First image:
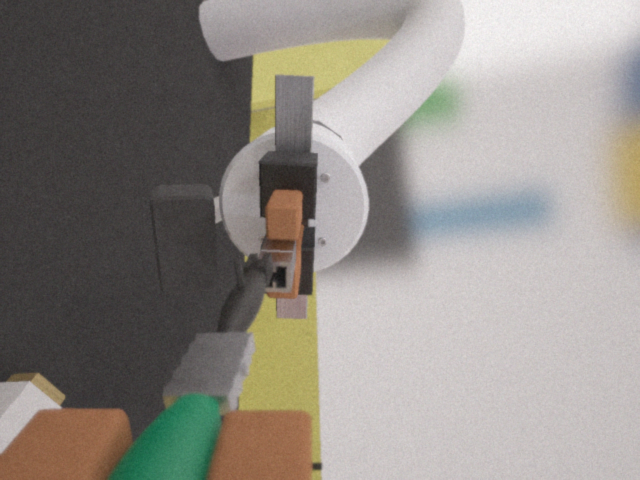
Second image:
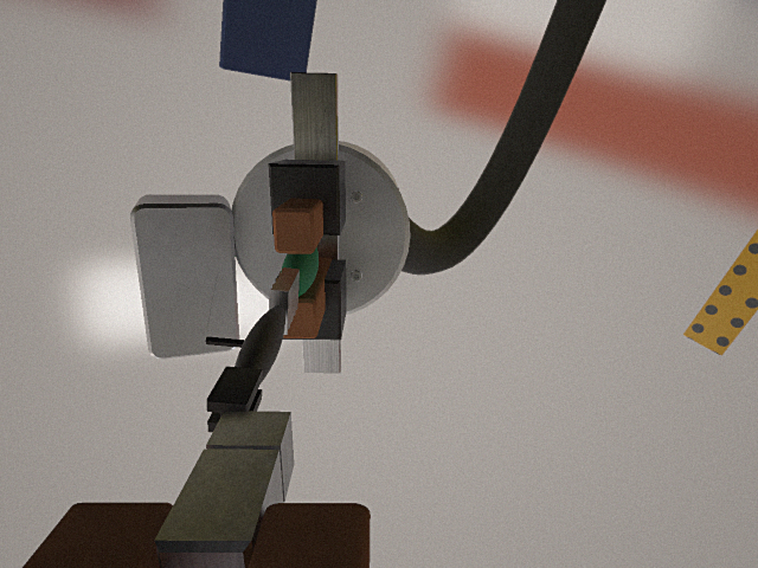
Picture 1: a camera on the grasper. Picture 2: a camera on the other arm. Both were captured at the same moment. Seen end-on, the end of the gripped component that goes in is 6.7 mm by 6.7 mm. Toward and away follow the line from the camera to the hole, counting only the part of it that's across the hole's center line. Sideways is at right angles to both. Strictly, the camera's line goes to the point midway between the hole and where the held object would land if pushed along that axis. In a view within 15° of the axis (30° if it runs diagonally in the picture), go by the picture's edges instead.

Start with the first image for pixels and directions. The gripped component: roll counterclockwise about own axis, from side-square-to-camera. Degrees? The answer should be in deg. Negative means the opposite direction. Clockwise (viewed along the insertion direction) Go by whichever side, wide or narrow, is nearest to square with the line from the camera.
28
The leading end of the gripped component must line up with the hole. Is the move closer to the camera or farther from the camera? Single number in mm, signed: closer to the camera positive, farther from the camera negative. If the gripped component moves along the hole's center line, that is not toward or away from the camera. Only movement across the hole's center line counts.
-4
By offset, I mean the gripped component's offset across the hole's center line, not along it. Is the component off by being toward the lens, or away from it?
Toward the lens, 4 mm.
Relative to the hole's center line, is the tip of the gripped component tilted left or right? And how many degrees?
right, 2 deg
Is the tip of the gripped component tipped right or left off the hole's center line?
right
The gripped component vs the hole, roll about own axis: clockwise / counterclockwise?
counterclockwise
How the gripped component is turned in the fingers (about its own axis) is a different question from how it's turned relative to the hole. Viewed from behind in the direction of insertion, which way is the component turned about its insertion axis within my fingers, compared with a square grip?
Anticlockwise
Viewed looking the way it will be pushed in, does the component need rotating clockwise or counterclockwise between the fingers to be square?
clockwise
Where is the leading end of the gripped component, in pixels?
[262, 262]
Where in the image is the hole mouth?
[274, 277]
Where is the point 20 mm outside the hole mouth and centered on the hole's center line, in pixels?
[264, 312]
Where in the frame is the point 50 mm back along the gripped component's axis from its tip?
[208, 379]
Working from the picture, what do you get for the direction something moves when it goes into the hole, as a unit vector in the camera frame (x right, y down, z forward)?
[-0.01, -0.36, 0.93]
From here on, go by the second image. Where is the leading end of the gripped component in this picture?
[226, 418]
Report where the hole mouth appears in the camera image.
[260, 438]
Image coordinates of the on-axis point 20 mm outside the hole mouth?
[284, 373]
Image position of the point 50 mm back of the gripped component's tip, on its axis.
[287, 294]
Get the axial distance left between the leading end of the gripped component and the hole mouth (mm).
0 mm
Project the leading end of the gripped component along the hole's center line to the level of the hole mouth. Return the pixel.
[226, 419]
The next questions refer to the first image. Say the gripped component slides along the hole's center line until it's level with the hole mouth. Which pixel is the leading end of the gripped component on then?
[262, 261]
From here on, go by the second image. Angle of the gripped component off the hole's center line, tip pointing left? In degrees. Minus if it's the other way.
-1
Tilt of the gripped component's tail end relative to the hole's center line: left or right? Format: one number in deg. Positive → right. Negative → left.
-1
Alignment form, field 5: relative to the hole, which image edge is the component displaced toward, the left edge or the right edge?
Left edge
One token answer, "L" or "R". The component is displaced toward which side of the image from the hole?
L
